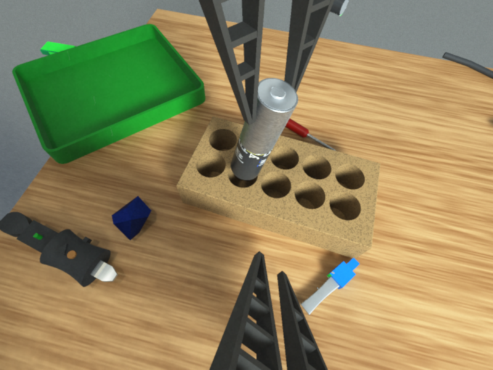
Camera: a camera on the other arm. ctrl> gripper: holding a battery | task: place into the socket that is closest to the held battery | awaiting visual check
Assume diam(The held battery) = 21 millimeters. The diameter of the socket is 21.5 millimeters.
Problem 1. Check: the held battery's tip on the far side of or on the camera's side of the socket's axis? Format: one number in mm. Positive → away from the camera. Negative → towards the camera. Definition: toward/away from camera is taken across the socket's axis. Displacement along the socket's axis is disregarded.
2

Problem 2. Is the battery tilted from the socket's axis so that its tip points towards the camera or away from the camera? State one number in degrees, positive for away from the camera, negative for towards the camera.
2

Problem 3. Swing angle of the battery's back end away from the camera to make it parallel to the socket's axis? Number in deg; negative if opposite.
2

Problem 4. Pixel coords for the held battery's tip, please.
(245, 166)

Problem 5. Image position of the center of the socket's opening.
(243, 174)

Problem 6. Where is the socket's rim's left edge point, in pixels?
(228, 173)

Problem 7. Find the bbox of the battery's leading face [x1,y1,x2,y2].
[230, 154, 259, 180]

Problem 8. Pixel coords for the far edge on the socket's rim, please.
(243, 162)

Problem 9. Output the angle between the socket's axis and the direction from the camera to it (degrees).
31°

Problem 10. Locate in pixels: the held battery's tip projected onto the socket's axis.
(243, 169)
